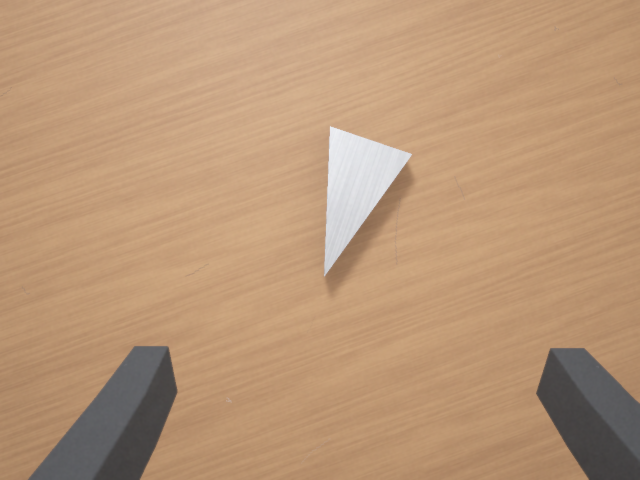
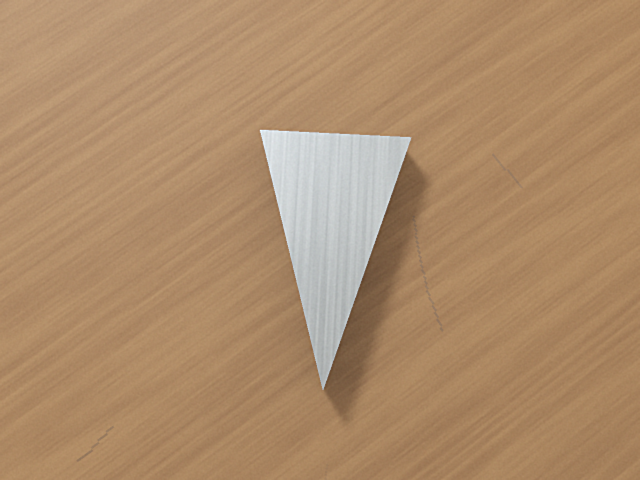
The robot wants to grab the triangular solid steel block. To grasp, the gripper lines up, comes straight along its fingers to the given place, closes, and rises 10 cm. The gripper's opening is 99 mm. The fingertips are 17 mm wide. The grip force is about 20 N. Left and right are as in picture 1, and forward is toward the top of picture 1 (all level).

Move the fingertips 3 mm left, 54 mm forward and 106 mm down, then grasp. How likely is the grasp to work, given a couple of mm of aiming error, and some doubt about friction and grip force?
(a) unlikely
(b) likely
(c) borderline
c
